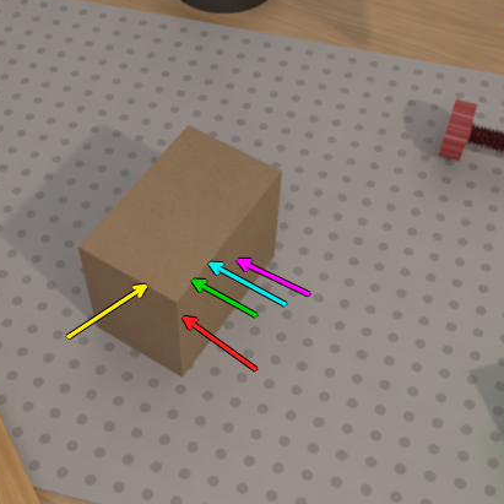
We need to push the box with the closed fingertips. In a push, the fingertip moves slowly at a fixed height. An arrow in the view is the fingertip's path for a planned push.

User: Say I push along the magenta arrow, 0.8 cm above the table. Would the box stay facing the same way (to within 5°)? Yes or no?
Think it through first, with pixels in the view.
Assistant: The push goes from (308, 294) to (239, 260).
In the view, it goes mostly left.
The center of mass is at (185, 251). Projected to the push's height, it's at (187, 283).
The push's line passes above the center of mass.
Pushing left, above the center of mass, turns it counterclockwise.
Answer: No
